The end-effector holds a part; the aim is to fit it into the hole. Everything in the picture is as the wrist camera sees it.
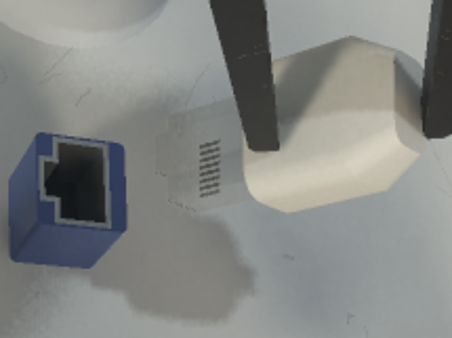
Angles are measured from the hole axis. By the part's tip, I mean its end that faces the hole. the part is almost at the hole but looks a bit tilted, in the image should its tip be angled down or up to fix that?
its tip should be angled down.
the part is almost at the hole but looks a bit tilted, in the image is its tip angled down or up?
its tip is angled up.
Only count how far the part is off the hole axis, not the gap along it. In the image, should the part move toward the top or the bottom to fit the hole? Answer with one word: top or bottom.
top
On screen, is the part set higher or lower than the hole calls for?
lower
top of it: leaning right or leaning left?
right
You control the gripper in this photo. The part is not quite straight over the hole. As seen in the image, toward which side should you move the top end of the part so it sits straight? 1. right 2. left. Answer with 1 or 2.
2
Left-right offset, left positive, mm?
-7.4 mm
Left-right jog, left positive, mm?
7.4 mm
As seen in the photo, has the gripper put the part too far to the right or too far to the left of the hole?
It has put it too far to the right.
